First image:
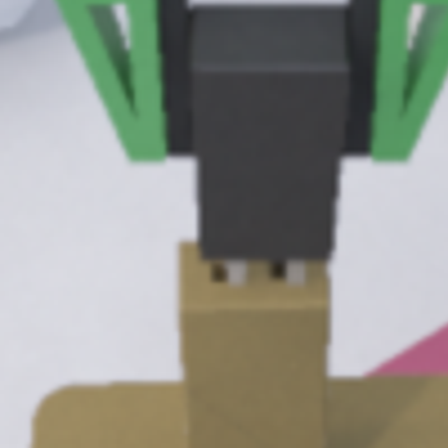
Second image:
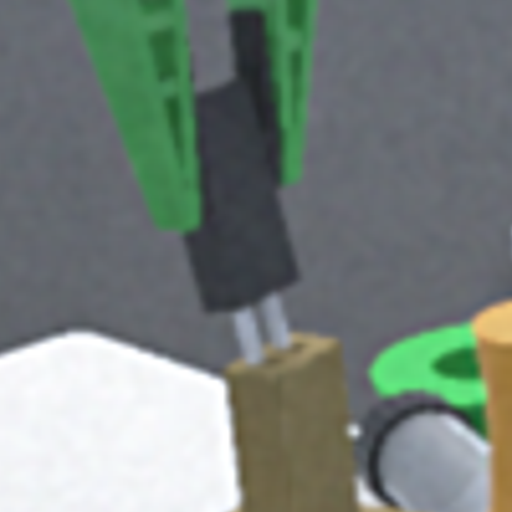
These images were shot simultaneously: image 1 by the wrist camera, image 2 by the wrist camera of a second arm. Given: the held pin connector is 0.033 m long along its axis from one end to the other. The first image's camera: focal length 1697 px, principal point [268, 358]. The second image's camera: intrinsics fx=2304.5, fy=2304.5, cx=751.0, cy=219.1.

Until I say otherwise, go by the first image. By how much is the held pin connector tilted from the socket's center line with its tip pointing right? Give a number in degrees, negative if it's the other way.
-0.6
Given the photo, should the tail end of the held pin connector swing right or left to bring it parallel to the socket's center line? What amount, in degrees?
0.6° left
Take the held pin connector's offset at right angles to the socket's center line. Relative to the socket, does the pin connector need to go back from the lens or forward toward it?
Back from the lens, 1.1 mm.
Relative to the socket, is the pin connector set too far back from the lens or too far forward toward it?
Too far forward toward the lens, 1.1 mm.
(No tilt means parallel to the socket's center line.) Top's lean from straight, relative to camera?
10.4° toward the camera.
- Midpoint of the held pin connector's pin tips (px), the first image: [265, 276]
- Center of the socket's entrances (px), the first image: [253, 269]
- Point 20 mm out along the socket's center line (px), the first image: [251, 100]
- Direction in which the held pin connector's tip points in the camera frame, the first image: [-0.01, 0.47, 0.88]
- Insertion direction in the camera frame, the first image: [0.00, 0.62, 0.78]
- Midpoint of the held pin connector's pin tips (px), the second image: [269, 353]
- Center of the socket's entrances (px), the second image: [282, 354]
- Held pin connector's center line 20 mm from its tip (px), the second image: [225, 196]
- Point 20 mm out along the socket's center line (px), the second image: [263, 196]
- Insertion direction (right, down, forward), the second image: [0.05, 0.95, 0.31]
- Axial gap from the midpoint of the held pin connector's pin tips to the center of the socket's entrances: 0.3 mm
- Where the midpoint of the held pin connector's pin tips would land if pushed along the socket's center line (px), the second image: [269, 355]
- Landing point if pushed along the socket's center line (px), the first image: [265, 279]
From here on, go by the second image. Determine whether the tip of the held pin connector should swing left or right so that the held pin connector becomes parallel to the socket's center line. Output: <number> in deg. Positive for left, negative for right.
8.3
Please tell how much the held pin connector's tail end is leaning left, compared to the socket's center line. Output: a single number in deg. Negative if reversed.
8.3
